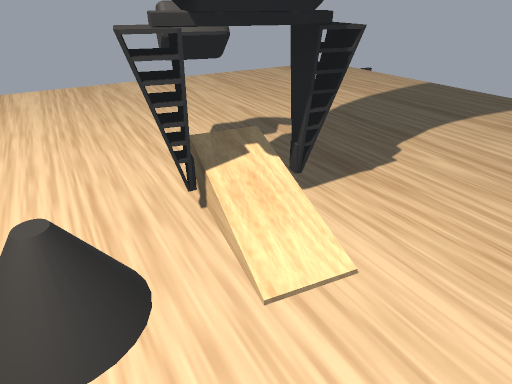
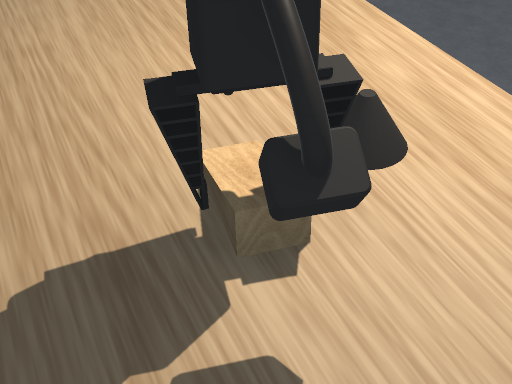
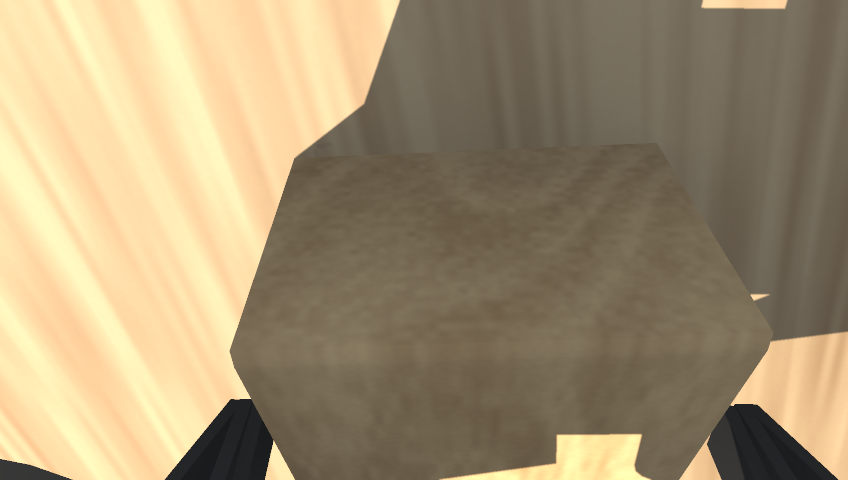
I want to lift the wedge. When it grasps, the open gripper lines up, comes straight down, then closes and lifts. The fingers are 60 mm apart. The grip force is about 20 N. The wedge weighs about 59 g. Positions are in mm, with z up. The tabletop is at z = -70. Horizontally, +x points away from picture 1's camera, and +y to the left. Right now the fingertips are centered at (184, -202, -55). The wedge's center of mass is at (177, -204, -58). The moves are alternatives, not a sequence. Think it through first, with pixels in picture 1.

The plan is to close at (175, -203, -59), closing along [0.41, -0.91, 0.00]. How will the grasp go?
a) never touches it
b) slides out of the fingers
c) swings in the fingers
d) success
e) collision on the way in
Open fingertips: (196, 202) and (292, 181)
Their height above the table: 11 mm
Way in: clear.
The fingers overlap it by 13 mm from their tips.
Width at the pads: 45 mm
Once gripped, the pads press on it head-on.
Weight: about 59 g
Center of mass: (248, 189), 1 mm horizontally from the middle of where it's gripped
The pads can hold that.
Answer: d

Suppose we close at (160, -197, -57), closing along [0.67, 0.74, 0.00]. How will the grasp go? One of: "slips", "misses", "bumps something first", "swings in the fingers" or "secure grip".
Open fingertips: (198, 185) and (277, 225)
Their height above the table: 13 mm
Way in: a finger hits the wedge at (198, 156).
Answer: bumps something first

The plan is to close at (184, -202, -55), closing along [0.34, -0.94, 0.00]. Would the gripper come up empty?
Open fingertips: (195, 187) and (291, 171)
Their height above the table: 15 mm
Way in: clear.
The fingers overlap it by 12 mm from their tips.
Width at the pads: 45 mm
Once gripped, the pads press on it head-on.
Weight: about 59 g
Center of mass: (248, 189), 7 mm horizontally from the middle of where it's gripped
The pads can hold that.
Answer: No.

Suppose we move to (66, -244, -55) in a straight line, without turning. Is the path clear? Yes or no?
Path of the gripper's tip: (245, 178) to (380, 366)
Height above the table: 15 mm to 15 mm
Nothing is in the way.
Answer: Yes

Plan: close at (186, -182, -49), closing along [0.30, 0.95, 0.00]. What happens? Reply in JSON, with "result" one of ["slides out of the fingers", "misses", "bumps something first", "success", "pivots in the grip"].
Open fingertips: (166, 161) and (259, 175)
Their height above the table: 21 mm
Way in: a finger hits the wedge at (262, 169).
Answer: {"result": "bumps something first"}

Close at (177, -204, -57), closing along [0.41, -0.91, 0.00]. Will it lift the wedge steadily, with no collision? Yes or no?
Open fingertips: (197, 198) and (293, 178)
Their height above the table: 13 mm
Way in: clear.
The fingers overlap it by 12 mm from their tips.
Width at the pads: 45 mm
Once gripped, the pads press on it head-on.
Weight: about 59 g
Center of mass: (248, 189), 1 mm horizontally from the middle of where it's gripped
The pads can hold that.
Answer: Yes

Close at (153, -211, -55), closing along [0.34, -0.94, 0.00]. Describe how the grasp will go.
Open fingertips: (203, 217) and (312, 196)
Their height above the table: 15 mm
Way in: clear.
The fingers overlap it by 3 mm from their tips.
Width at the pads: 45 mm
Once gripped, the pads press on it head-on.
Weight: about 59 g
Center of mass: (248, 189), 24 mm horizontally from the middle of where it's gripped
The pads can hold that.
Answer: It's held firmly, and lifts cleanly.
